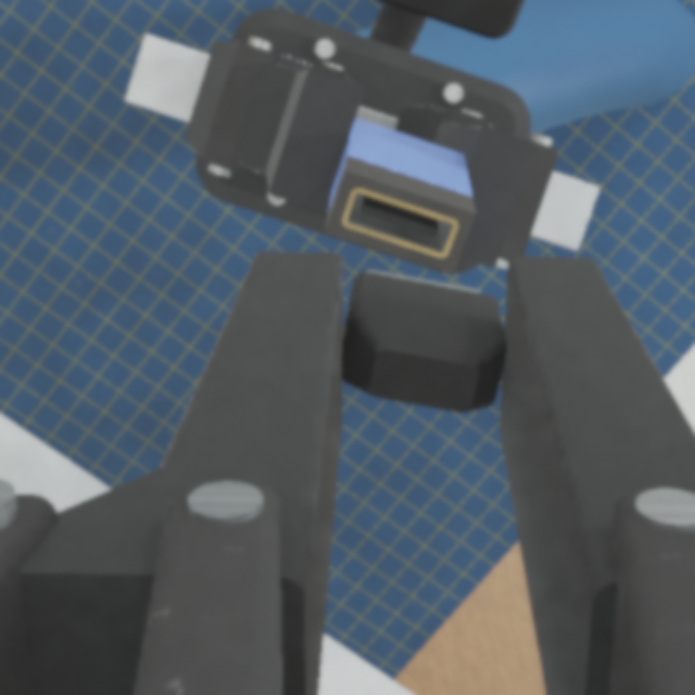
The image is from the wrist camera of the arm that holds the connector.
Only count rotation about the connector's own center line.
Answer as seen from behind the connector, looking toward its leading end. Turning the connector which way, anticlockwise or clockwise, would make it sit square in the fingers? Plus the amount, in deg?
anticlockwise, 10 deg
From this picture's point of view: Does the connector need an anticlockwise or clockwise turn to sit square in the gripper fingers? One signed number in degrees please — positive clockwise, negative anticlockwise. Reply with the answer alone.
-10
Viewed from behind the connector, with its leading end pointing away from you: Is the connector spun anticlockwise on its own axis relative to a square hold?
no
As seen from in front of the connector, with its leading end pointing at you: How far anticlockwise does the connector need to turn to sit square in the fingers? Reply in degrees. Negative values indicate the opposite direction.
-10
